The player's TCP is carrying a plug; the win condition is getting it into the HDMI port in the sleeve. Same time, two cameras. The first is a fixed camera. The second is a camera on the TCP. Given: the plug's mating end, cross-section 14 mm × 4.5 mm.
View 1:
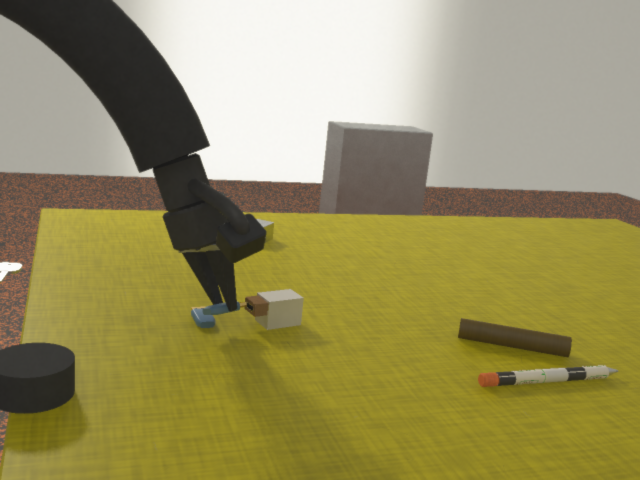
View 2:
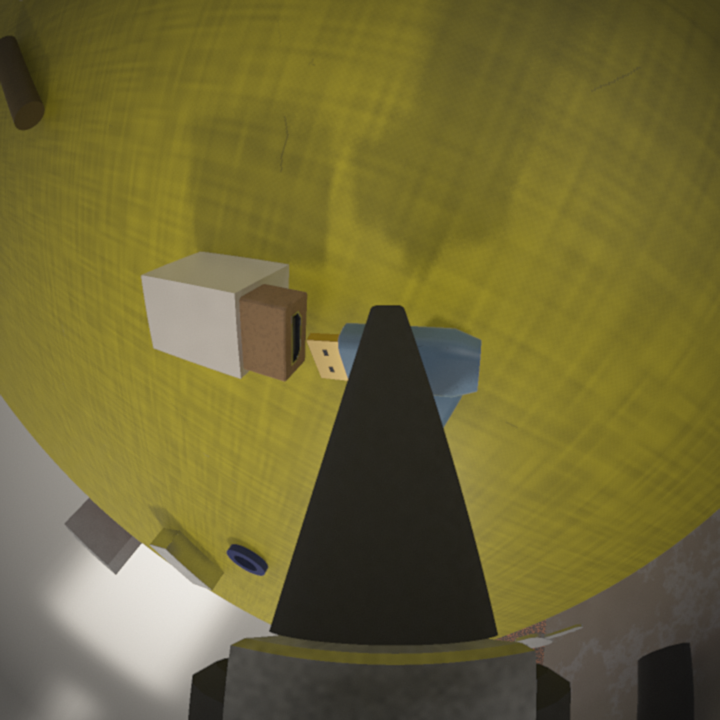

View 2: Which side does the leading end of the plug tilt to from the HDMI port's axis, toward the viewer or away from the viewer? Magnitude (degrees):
7° away
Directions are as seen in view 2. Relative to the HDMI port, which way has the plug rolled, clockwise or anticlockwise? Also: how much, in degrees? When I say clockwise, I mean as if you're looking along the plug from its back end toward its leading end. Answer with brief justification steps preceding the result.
Across its leading end, its midline runs from (313, 359) to (319, 347)
Matched to the HDMI port, that would run from (312, 357) to (320, 349)
So it's rolled about 19° anticlockwise
=> 19° anticlockwise
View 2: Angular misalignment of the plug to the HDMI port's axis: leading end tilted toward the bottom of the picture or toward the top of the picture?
Down
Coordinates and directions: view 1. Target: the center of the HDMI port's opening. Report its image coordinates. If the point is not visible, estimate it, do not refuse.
(249, 306)
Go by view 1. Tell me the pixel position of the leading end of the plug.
(242, 304)
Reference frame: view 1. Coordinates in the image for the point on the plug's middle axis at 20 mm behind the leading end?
(225, 307)
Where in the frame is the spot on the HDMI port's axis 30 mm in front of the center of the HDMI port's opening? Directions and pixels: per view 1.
(221, 310)
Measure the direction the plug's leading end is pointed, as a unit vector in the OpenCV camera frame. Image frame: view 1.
[0.72, -0.11, 0.68]
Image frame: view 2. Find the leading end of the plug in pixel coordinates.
(316, 353)
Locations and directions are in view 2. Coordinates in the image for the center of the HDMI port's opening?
(296, 337)
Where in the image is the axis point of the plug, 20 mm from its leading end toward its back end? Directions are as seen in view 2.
(391, 359)
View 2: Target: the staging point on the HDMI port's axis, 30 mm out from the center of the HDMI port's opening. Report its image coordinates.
(404, 365)
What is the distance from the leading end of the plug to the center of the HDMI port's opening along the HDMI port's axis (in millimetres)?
7.4
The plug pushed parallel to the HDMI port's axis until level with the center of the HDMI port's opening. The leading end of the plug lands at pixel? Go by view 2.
(291, 346)
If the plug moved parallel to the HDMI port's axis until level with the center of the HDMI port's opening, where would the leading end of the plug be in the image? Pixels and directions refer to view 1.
(249, 303)
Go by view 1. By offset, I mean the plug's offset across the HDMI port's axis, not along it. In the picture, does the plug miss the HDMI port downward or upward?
It misses upward in the picture.
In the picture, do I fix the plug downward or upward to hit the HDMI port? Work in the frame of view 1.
Fix it downward in the picture.
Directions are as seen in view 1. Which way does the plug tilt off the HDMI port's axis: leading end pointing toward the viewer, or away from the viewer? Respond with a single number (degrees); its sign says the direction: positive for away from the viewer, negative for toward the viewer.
11
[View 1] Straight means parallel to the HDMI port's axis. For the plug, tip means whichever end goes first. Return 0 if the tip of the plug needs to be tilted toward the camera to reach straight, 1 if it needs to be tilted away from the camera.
0
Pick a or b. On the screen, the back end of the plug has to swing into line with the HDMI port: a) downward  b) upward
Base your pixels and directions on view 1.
b
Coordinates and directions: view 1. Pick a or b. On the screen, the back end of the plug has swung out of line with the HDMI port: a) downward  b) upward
a
